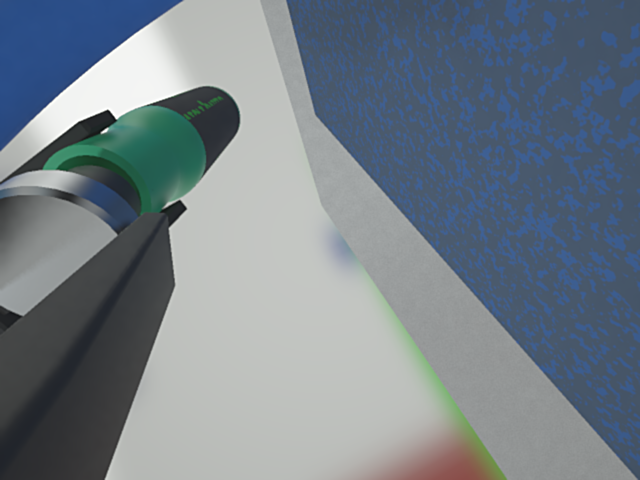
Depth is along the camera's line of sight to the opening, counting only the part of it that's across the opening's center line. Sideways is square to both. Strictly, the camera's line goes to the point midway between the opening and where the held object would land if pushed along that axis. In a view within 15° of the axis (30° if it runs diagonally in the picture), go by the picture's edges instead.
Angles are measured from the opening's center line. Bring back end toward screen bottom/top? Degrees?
Toward screen top, 7.1°

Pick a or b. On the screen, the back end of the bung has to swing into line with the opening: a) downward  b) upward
b

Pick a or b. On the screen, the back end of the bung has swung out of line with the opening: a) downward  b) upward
a

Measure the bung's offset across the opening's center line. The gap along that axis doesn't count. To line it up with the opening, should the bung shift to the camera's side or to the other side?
the other side

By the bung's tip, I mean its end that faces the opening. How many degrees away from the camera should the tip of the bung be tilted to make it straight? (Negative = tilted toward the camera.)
-3.6°
